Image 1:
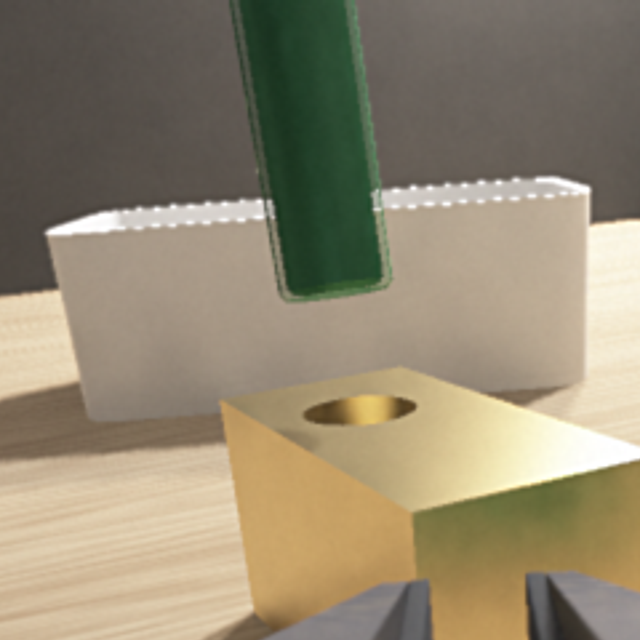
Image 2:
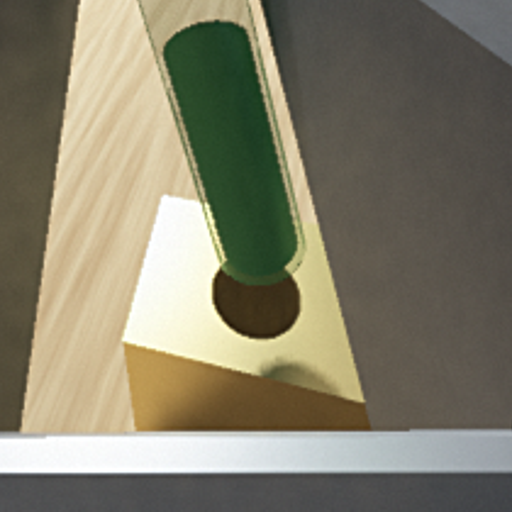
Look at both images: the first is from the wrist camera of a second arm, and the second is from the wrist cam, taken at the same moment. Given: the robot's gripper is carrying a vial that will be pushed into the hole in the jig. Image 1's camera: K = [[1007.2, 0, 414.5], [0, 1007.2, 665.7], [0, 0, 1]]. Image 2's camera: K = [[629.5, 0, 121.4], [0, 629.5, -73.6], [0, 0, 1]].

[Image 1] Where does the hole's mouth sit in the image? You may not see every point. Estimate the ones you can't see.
(359, 410)
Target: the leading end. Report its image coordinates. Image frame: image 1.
(337, 294)
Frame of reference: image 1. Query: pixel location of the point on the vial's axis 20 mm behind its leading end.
(314, 149)
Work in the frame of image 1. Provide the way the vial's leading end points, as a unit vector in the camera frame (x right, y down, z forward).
[0.14, 0.95, 0.29]
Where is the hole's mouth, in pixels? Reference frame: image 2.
(255, 294)
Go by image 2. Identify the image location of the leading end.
(260, 248)
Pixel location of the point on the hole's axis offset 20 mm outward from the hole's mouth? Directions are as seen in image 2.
(256, 229)
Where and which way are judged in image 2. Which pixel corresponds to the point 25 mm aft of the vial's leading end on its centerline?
(233, 148)
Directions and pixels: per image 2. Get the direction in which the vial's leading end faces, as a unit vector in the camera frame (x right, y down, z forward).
[0.27, 0.89, 0.35]
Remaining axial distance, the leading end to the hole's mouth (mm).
18 mm
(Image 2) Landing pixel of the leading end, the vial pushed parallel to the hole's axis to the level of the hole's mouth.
(259, 306)
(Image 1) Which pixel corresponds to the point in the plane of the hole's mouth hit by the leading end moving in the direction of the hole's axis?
(349, 414)
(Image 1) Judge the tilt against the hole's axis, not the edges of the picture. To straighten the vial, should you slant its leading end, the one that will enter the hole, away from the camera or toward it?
away
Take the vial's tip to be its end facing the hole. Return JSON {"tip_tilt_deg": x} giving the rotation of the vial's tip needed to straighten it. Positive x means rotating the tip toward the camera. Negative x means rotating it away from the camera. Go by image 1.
{"tip_tilt_deg": -12}
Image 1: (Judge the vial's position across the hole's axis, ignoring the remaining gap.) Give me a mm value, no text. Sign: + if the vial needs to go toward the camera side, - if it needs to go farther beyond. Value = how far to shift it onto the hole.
-2
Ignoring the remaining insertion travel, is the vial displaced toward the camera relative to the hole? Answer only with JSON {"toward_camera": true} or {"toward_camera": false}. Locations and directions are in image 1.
{"toward_camera": true}
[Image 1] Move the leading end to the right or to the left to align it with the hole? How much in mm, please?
Right, 2 mm
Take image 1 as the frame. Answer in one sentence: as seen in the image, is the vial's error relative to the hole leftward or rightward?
Its error is leftward.
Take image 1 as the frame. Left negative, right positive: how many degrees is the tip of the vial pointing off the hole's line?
3°
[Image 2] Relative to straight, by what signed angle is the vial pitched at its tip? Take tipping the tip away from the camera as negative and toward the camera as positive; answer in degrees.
+2°
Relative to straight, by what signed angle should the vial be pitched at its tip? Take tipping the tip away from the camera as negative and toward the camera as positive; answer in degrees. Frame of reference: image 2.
-2°
